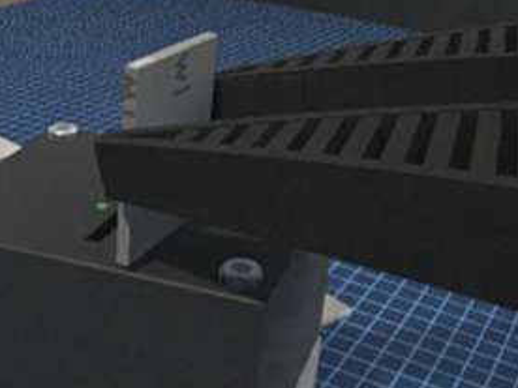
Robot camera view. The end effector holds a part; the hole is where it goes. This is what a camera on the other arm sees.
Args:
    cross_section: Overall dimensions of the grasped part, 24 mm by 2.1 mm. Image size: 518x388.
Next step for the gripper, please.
Swing the part's upper end 3° left and 2° away from the camera, pivoting on its bottom. Turn it 8° counterclockwise, as seen from its upper end. Move the part 6.5 mm left and 12.4 mm away from the camera. Then guide it straight in.

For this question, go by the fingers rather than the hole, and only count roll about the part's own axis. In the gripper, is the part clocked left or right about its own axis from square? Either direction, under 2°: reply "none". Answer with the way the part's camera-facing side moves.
left
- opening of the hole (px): (123, 211)
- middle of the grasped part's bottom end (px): (161, 234)
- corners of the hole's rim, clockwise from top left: (84, 239), (144, 185), (158, 187), (99, 242)
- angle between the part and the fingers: 74°
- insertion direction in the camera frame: [-0.01, 0.82, 0.57]
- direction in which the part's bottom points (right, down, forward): [-0.06, 0.80, 0.59]
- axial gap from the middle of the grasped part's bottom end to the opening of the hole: 1.8 mm
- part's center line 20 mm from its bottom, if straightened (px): (163, 120)
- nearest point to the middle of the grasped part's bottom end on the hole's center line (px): (123, 202)
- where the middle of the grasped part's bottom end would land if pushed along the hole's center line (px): (161, 244)
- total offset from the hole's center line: 14.0 mm
